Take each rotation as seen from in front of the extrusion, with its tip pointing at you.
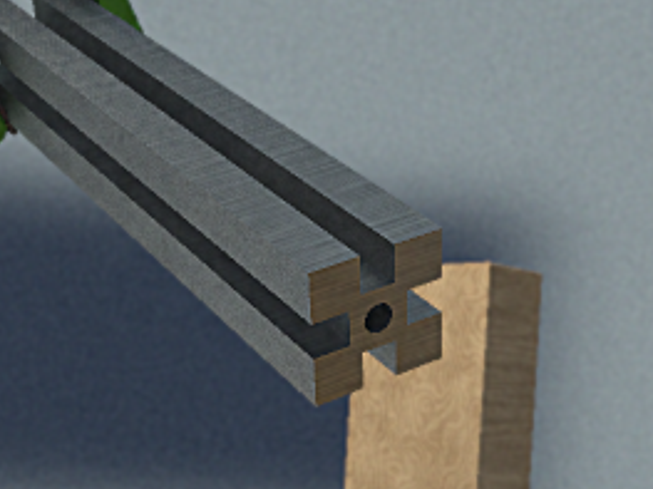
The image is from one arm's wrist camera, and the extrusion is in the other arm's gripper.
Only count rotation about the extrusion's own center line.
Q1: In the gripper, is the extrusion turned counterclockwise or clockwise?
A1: Clockwise
